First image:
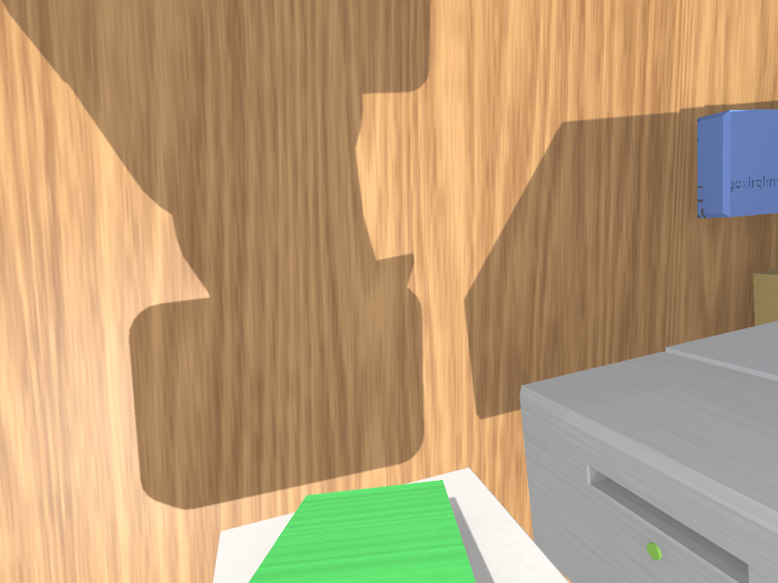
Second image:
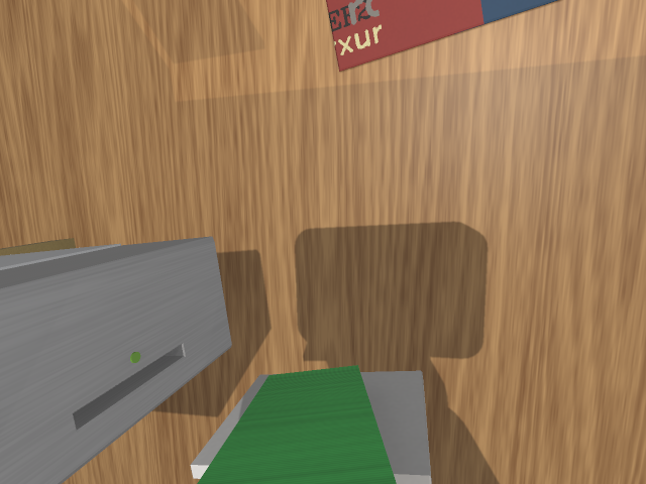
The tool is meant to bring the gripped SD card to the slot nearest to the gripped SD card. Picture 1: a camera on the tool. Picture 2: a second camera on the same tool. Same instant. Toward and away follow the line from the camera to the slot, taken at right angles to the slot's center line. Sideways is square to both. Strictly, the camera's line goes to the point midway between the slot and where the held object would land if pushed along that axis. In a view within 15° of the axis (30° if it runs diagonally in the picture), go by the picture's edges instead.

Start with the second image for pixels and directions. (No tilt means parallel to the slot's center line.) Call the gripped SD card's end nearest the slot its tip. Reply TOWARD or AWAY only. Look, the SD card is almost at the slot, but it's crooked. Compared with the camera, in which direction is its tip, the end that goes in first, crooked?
TOWARD
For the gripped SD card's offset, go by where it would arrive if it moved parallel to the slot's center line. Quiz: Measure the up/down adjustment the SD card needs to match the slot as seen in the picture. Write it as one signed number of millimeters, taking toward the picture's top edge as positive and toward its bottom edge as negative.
+5 mm
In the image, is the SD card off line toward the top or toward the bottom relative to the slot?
Toward the bottom
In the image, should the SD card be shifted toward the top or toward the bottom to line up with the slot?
Toward the top
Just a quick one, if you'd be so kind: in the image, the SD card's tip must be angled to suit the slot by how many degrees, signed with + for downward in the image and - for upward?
-4°
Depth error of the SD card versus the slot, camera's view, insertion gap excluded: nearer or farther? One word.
farther
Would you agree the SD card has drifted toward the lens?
No
